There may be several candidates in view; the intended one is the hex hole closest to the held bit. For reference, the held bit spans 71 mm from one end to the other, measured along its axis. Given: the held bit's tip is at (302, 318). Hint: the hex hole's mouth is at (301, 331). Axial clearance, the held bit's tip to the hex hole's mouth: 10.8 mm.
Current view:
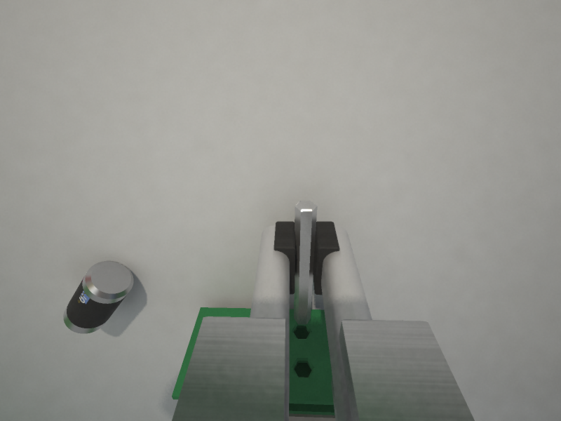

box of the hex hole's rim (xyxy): [293, 324, 309, 338]
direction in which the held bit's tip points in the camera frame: [0.03, 0.84, 0.54]
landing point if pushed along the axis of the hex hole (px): (301, 330)
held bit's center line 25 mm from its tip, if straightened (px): (303, 286)

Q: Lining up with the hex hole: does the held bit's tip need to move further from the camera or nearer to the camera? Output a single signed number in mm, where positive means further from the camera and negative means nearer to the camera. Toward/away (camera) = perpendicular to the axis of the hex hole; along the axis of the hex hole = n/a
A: -0.1
